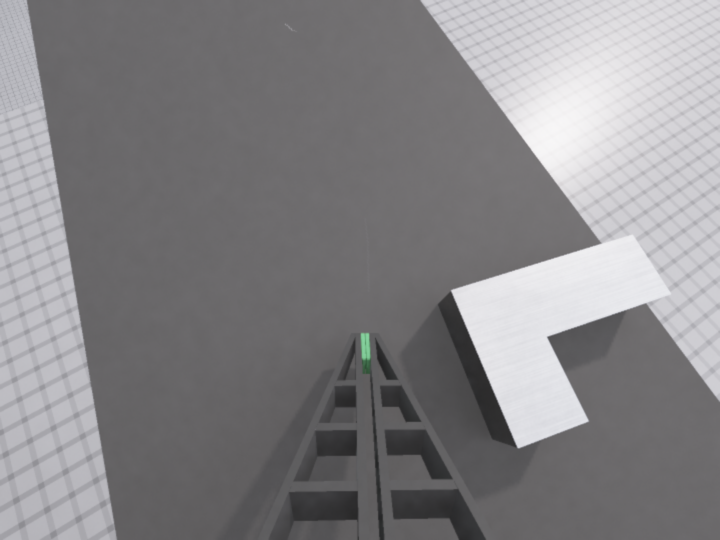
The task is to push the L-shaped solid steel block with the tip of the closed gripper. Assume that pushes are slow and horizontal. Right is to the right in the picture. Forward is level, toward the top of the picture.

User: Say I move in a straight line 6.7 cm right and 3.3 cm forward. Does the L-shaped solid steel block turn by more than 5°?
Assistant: Yes

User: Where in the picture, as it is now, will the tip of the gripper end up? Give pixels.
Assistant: (512, 267)

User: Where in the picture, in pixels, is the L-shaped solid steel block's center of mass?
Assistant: (539, 321)

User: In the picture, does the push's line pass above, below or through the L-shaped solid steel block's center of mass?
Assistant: Above it

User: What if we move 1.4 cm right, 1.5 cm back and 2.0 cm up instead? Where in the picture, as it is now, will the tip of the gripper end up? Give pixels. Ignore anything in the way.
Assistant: (407, 377)
